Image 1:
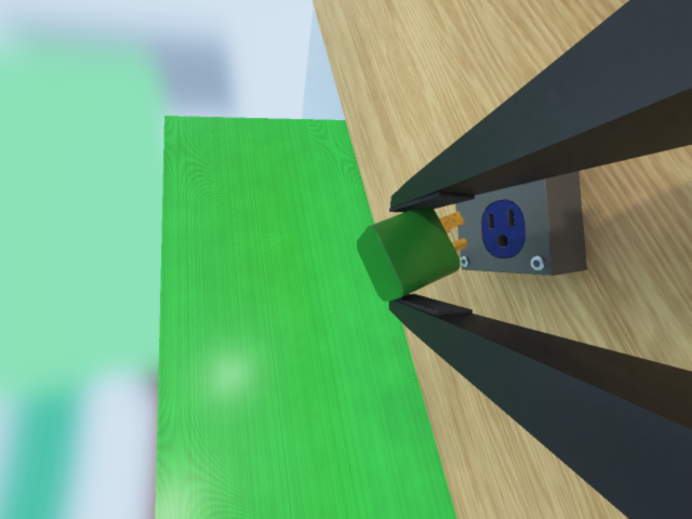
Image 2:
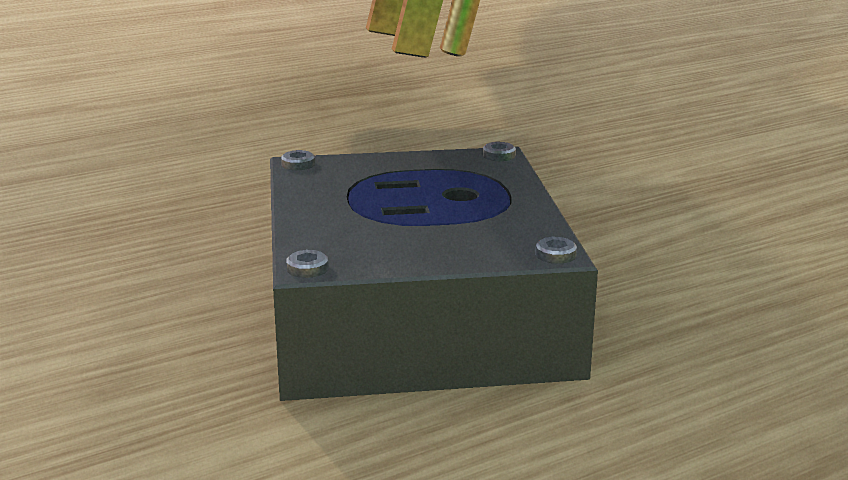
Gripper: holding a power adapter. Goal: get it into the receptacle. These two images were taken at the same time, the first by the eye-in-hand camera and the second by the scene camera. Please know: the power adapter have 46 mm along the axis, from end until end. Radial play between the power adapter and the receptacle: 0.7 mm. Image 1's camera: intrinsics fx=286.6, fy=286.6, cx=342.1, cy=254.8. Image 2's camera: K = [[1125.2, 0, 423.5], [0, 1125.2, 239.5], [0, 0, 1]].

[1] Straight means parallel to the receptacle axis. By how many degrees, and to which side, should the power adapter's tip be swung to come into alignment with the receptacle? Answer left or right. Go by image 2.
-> 14 degrees, right
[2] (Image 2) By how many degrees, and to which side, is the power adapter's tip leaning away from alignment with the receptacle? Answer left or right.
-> 14 degrees, left
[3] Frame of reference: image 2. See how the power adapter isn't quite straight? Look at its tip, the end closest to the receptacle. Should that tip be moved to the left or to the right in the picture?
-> Right
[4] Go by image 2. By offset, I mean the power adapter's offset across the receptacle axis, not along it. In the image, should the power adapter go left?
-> No
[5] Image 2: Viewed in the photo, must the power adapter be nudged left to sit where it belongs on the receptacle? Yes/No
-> No
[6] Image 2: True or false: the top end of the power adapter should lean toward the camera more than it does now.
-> True
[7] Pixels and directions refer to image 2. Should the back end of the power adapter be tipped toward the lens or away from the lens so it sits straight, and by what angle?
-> Toward the lens, 2°
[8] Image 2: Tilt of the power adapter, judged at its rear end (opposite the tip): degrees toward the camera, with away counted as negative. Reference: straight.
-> -2°
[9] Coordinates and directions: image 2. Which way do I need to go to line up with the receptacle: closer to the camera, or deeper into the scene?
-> Closer to the camera.
